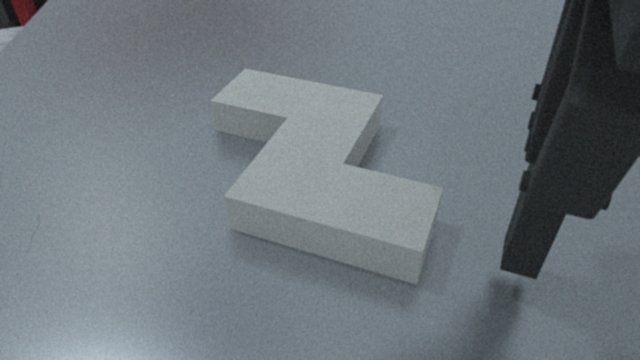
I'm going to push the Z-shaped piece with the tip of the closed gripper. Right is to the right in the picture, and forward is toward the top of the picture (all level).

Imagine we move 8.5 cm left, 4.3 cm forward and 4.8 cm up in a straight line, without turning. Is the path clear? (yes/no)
yes
